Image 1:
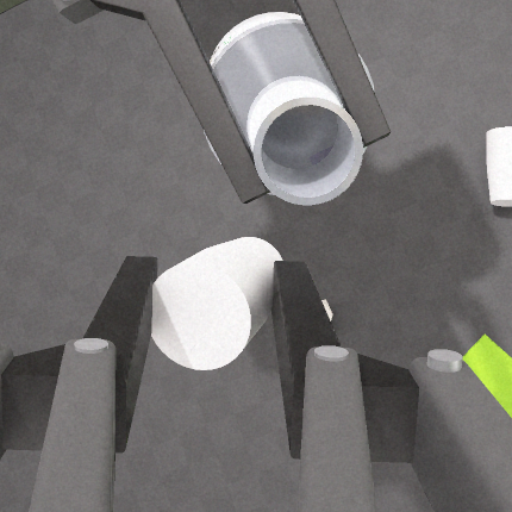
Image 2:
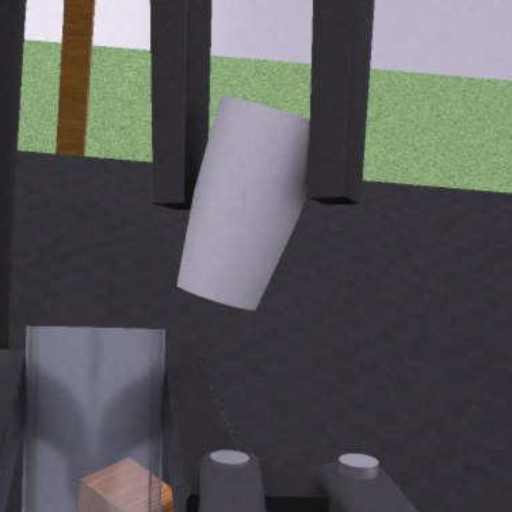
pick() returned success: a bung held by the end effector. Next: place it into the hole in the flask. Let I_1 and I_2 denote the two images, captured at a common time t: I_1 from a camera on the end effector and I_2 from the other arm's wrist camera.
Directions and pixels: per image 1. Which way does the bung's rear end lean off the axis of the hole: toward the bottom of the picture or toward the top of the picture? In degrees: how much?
1° up

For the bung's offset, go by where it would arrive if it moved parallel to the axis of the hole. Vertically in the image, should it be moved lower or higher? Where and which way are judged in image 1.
Higher

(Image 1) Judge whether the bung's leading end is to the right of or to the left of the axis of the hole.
Left

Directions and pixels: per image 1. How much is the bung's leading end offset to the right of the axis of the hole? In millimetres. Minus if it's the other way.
-11

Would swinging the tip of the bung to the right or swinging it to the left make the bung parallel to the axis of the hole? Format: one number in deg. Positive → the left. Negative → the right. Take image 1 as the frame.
18

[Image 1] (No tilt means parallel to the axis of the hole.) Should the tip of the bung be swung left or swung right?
It should be swung left.

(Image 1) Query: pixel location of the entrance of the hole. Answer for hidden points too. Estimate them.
(308, 151)

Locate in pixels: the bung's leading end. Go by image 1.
(251, 271)

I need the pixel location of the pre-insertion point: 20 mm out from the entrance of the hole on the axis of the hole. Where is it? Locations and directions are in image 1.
(316, 169)

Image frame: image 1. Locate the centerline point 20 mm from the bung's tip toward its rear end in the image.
(220, 297)

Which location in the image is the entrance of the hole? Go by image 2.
(95, 327)

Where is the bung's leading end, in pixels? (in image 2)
(216, 297)

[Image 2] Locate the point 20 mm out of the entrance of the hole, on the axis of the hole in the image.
(98, 203)

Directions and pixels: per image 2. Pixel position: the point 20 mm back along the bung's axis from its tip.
(251, 186)

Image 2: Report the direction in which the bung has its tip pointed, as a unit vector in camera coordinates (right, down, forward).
[-0.29, 0.94, 0.16]

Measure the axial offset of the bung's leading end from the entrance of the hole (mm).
6

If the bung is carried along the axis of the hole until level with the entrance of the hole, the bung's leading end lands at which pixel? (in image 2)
(215, 331)

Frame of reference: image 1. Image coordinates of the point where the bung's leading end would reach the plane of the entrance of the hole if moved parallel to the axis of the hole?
(250, 263)

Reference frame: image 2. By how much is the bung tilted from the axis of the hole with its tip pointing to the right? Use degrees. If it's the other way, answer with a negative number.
-16

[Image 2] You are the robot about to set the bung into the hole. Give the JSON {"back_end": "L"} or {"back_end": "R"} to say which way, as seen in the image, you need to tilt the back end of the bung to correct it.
{"back_end": "L"}
